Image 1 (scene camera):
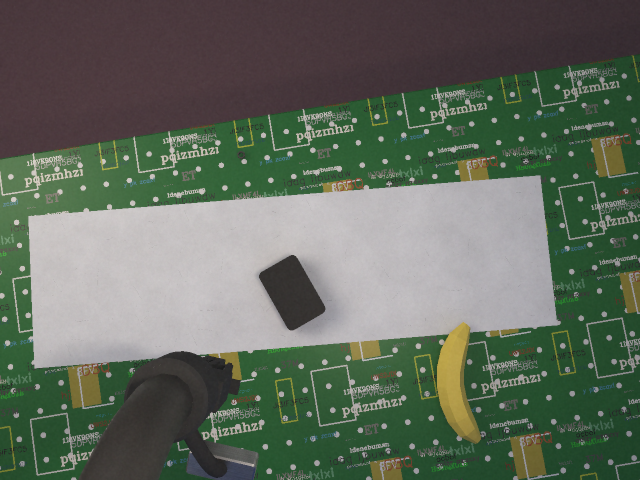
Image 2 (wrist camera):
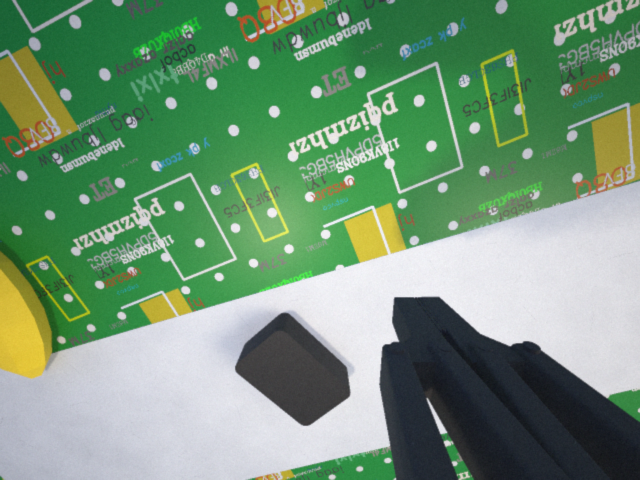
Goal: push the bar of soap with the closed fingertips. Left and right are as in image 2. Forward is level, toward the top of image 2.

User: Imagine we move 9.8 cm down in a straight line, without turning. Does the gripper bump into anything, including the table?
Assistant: Yes
